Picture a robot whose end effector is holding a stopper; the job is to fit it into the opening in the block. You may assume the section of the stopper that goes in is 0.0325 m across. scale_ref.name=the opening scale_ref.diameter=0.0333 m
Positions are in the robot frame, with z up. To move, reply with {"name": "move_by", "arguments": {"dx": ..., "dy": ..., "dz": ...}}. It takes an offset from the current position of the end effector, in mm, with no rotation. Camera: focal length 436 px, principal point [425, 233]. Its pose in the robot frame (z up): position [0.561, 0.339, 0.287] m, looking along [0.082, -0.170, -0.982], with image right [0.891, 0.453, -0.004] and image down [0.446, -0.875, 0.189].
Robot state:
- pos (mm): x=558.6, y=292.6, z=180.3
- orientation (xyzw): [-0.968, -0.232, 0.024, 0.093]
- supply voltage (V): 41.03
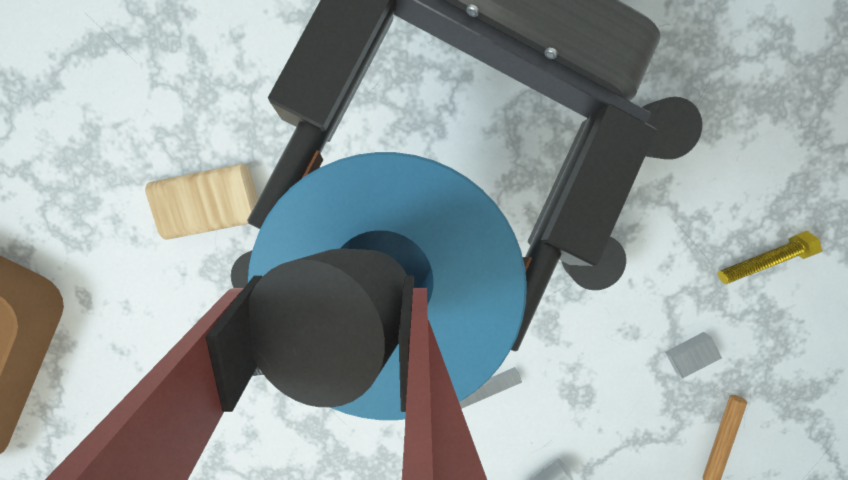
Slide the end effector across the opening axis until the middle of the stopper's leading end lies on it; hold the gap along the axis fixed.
{"name": "move_by", "arguments": {"dx": 1.6, "dy": 1.2, "dz": 0.0}}
